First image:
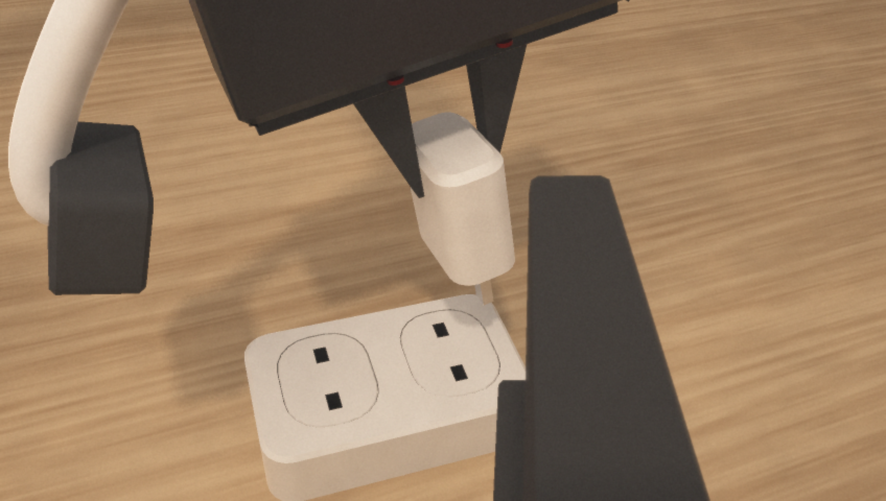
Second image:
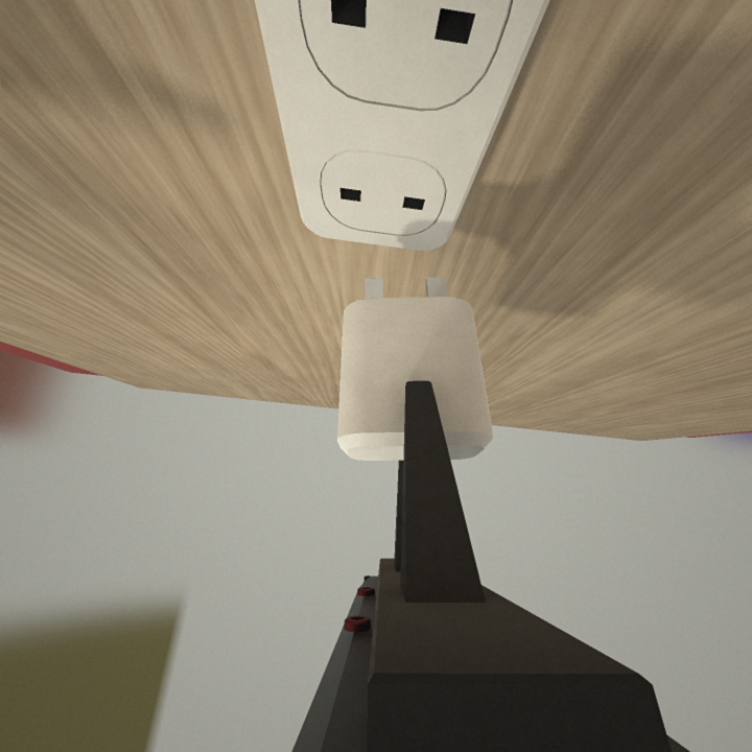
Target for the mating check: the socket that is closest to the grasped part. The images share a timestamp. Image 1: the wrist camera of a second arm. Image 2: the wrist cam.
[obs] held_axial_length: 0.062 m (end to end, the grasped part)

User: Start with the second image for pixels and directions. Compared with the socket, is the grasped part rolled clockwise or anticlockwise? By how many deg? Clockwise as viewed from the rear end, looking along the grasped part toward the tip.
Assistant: 5 degrees anticlockwise
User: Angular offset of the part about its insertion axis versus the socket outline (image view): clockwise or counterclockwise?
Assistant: counterclockwise
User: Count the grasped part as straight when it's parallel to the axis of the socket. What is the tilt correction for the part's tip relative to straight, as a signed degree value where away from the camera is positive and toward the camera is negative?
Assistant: -10°
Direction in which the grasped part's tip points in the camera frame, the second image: [0.00, -0.90, 0.43]
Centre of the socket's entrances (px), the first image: [449, 350]
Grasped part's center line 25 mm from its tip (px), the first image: [463, 230]
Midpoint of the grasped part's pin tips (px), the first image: [472, 281]
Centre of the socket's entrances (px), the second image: [382, 199]
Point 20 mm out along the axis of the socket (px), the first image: [452, 315]
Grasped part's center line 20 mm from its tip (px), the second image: [406, 326]
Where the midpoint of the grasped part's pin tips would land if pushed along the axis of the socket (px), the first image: [467, 323]
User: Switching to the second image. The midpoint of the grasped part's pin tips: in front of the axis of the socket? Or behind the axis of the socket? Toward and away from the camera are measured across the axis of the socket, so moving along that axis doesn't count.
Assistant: Behind
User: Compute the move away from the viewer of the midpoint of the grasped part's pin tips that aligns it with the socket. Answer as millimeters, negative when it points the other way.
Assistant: -12
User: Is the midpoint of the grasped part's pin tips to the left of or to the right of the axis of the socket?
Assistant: Right
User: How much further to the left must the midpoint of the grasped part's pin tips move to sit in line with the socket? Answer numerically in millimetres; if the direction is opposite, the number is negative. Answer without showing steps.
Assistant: 11
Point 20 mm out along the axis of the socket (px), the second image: [376, 248]
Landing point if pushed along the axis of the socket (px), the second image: [409, 226]
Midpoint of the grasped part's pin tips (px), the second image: [404, 280]
